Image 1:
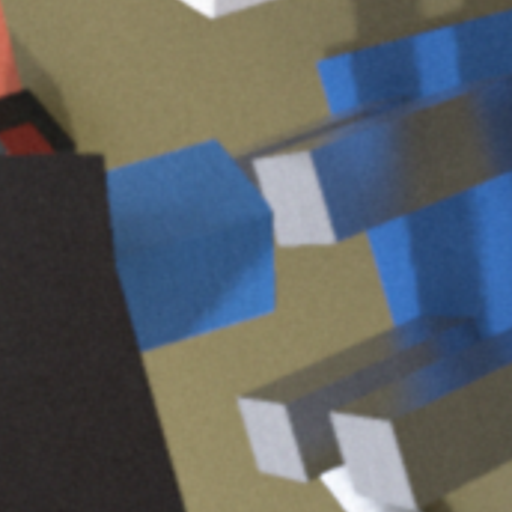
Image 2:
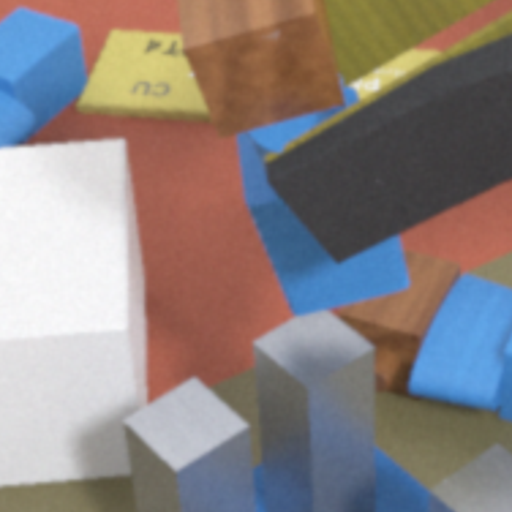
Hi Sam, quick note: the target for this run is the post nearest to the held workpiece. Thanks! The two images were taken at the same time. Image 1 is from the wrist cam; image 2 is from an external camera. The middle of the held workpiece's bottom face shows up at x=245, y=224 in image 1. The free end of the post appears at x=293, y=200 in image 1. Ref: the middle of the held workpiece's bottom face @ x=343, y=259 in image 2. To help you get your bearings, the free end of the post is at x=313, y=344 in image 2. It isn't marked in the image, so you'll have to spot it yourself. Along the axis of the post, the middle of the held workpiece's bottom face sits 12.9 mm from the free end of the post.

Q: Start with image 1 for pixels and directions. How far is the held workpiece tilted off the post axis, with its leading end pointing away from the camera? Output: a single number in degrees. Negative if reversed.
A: -14

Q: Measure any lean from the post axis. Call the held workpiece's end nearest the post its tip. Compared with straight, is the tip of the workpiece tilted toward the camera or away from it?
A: The tip is tilted 14° toward the camera.

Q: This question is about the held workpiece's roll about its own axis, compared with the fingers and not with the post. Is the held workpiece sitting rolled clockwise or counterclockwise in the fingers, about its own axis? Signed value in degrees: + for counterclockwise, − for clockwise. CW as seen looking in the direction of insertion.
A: -1

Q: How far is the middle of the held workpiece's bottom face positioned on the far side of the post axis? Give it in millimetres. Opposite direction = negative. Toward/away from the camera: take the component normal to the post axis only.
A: -6.6

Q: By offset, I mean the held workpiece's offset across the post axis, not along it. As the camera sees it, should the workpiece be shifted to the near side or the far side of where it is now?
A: the far side

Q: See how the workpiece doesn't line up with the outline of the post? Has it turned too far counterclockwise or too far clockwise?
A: clockwise

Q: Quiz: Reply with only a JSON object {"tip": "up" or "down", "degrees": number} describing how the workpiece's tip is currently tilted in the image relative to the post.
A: {"tip": "down", "degrees": 4}
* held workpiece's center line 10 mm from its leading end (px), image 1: x=173, y=246
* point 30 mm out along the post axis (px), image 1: x=112, y=270
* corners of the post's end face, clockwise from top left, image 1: x=253, y=160, x=308, y=151, x=336, y=243, x=279, y=245
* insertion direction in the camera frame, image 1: [0.89, -0.32, 0.34]
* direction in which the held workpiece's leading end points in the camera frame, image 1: [0.95, -0.29, 0.09]
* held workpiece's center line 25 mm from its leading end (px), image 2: x=301, y=144
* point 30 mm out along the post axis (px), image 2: x=307, y=189
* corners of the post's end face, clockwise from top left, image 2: x=253, y=342, x=318, y=303, x=374, y=347, x=308, y=388
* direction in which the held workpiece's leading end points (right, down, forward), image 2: [0.27, 0.63, 0.73]
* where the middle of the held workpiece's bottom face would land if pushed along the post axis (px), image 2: x=344, y=322
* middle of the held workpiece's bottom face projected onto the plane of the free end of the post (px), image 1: x=322, y=194
